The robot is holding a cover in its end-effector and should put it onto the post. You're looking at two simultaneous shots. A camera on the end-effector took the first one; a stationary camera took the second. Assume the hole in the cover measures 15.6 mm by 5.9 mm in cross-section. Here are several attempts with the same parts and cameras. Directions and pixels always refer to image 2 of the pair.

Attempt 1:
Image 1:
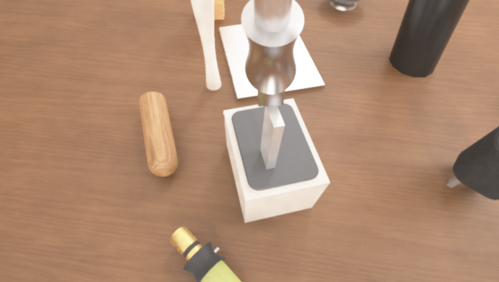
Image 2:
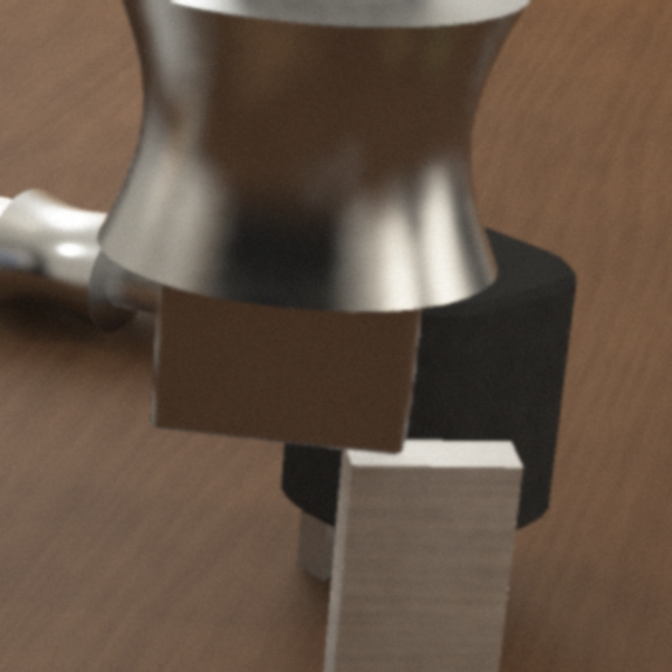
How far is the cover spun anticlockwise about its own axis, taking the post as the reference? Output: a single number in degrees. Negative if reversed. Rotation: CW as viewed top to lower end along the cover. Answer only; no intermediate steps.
-13

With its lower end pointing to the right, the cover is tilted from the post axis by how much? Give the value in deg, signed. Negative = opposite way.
-1

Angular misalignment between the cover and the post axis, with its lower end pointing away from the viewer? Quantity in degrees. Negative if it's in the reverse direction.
4

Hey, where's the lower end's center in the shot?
(282, 411)

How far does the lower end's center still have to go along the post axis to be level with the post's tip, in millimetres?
3.6 mm

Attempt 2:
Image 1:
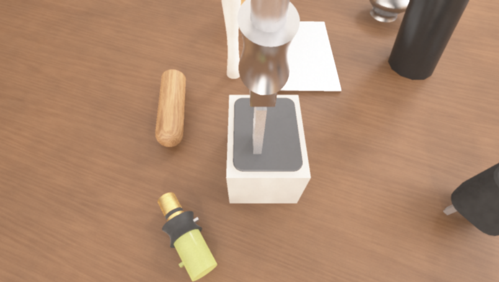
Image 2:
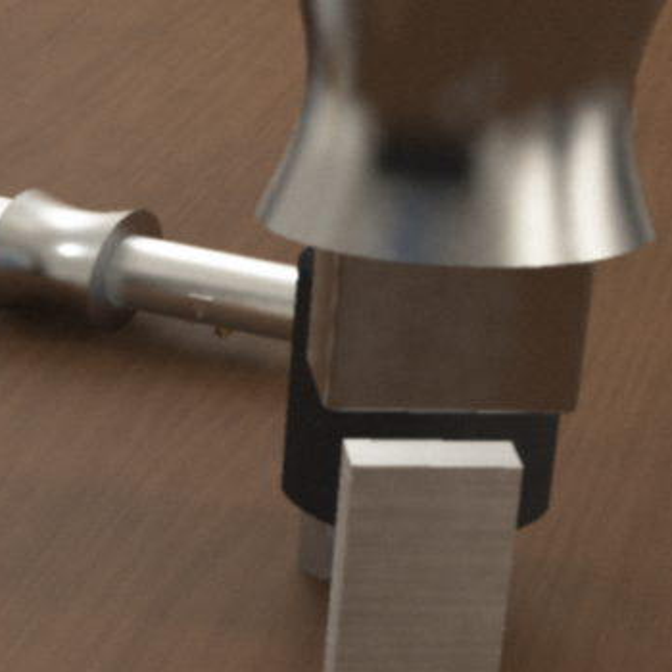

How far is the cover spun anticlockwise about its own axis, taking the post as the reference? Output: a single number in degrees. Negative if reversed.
0

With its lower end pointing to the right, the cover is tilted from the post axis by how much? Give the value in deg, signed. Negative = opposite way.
0

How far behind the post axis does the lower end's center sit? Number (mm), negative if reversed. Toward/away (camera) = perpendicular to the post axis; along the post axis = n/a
0.0

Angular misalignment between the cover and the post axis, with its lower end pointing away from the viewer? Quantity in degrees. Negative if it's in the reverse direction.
0

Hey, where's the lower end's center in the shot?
(439, 385)

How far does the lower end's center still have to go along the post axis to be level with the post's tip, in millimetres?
6.6 mm

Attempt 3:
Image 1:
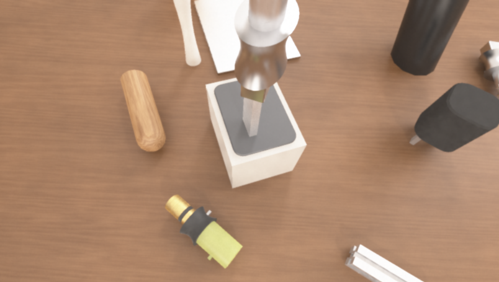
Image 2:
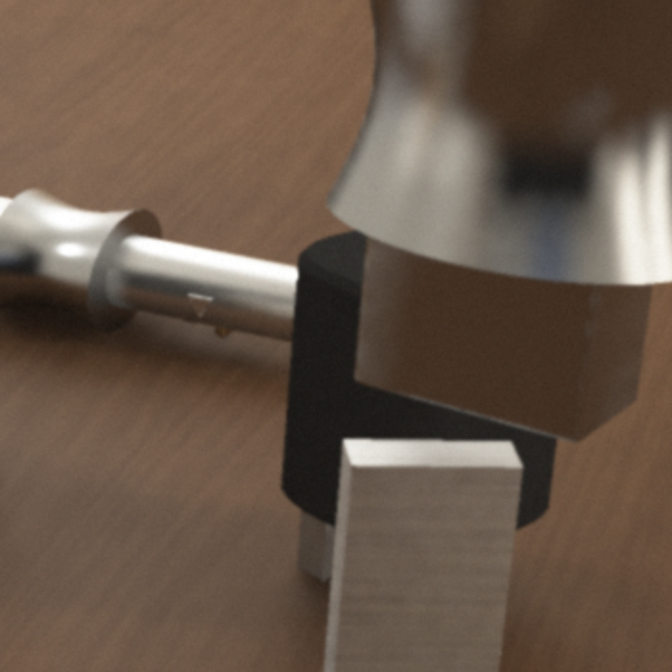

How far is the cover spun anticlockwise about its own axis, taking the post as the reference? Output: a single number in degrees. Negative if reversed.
-37

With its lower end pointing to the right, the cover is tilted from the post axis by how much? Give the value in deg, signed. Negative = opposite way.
0

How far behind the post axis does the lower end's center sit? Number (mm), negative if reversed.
1.4

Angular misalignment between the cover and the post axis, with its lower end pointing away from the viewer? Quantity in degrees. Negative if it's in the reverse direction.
0

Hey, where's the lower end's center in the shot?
(494, 391)

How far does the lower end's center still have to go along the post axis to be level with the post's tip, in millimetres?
6.0 mm

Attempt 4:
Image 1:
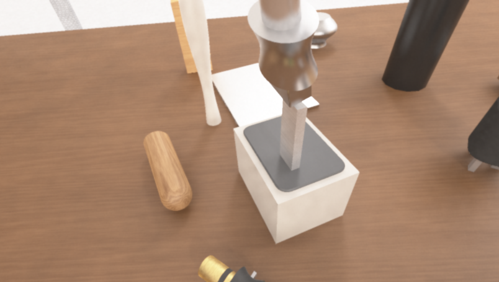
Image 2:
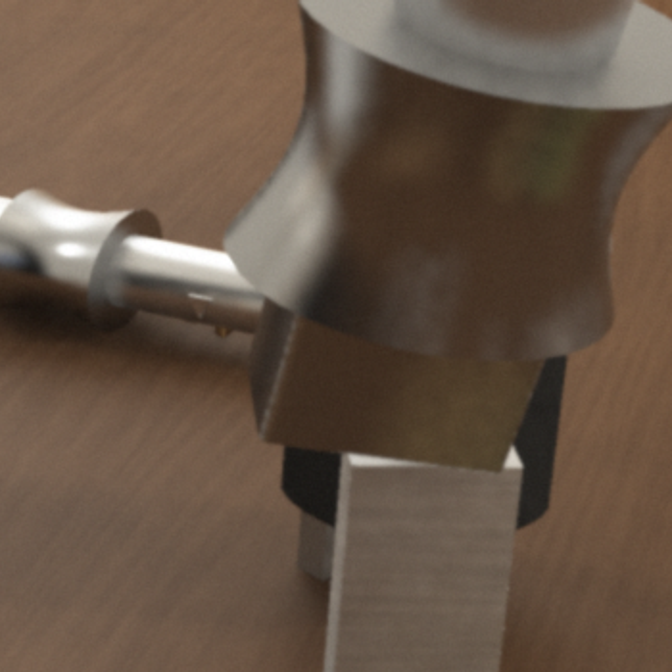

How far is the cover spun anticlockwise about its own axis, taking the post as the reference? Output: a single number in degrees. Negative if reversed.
2

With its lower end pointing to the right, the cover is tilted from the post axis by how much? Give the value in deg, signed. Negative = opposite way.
-11

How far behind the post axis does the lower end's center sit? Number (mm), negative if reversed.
-1.1

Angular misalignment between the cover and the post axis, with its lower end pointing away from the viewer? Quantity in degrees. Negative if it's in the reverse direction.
12

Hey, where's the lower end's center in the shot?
(372, 416)

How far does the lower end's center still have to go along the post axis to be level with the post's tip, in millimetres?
3.5 mm

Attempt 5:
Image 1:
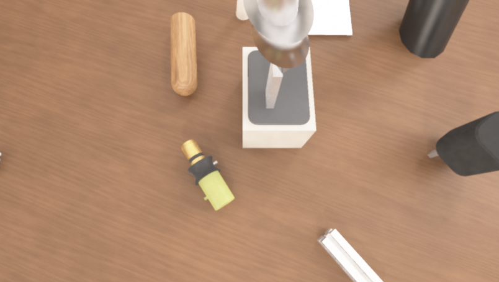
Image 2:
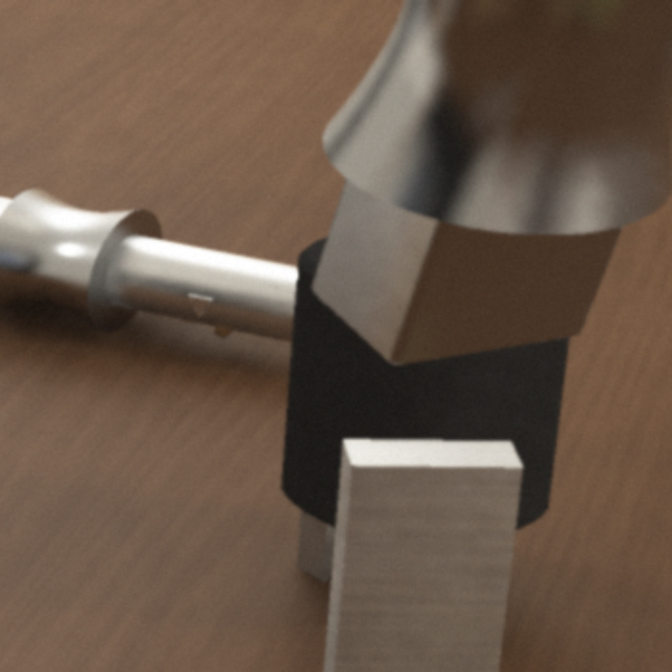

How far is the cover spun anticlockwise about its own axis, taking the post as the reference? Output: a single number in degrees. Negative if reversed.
31

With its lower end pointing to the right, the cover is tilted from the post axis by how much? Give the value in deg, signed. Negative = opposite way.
-12

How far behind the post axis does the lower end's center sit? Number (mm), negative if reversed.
0.1

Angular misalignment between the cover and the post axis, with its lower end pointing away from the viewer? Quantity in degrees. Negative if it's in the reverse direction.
8

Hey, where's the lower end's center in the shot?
(446, 312)

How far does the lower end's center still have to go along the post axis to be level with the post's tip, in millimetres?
13.5 mm
